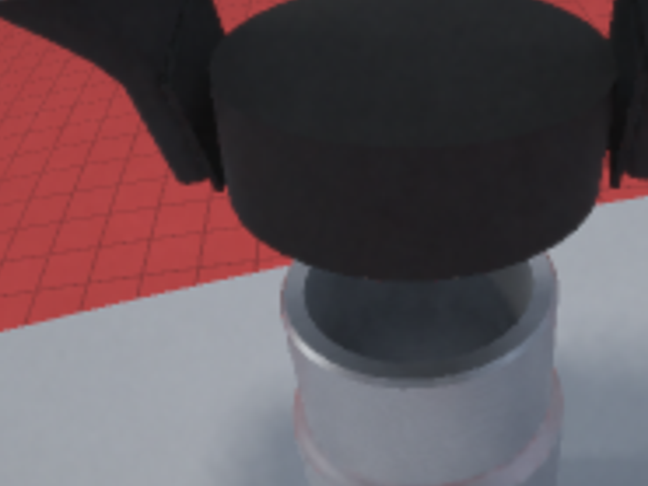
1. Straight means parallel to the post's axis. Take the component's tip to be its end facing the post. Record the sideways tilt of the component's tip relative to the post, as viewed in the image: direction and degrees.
Left, 3°
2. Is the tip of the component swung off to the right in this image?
No.
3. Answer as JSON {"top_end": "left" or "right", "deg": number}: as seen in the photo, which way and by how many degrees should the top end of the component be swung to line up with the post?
{"top_end": "left", "deg": 3}
